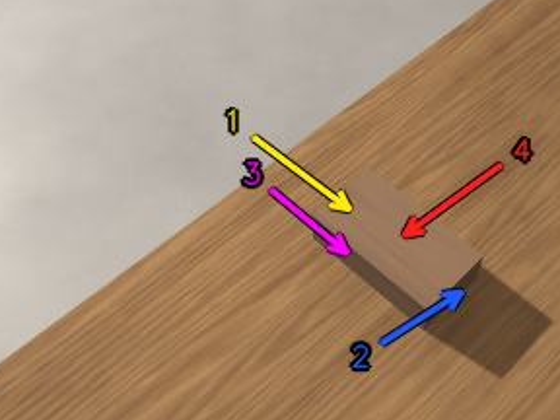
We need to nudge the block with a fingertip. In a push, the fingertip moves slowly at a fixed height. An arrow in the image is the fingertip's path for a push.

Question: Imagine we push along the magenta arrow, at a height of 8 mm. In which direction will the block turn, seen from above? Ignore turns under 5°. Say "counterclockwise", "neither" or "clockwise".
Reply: counterclockwise
